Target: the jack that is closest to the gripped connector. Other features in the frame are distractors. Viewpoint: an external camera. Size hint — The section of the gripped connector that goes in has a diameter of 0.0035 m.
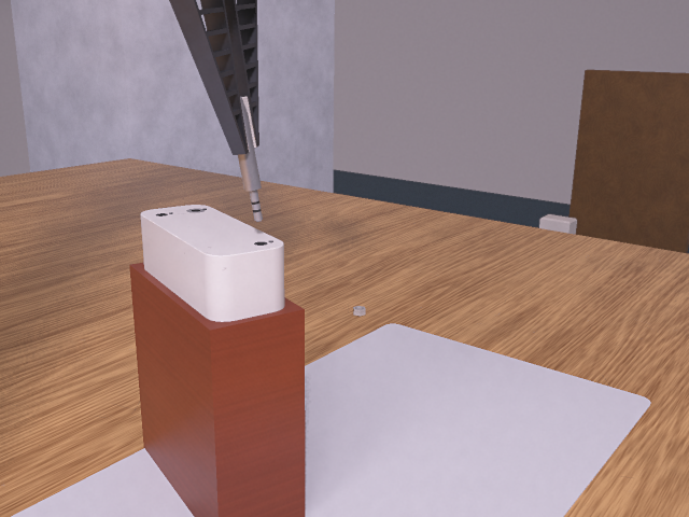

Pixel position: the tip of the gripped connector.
(258, 220)

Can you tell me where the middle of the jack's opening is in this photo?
(260, 243)

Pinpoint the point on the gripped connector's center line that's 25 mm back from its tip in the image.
(248, 162)

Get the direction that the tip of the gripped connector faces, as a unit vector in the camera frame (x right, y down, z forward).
[0.14, 0.93, 0.34]

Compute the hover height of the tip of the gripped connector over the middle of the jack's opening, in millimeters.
8.6 mm

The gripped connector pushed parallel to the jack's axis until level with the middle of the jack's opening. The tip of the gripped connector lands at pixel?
(259, 240)

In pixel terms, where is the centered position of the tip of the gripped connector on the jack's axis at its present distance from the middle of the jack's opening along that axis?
(260, 223)

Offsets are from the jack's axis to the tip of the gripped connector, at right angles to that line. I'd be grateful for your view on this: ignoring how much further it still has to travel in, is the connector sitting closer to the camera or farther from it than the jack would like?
farther

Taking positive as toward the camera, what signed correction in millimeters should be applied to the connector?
+5.1 mm

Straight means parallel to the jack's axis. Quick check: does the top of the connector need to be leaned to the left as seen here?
No.

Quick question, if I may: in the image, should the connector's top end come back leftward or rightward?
It should come back 9° rightward.

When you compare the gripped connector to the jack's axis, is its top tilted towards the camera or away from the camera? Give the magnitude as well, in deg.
Towards, 2°

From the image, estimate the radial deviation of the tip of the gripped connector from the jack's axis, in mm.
5.2 mm

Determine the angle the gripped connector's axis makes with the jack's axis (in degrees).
9°
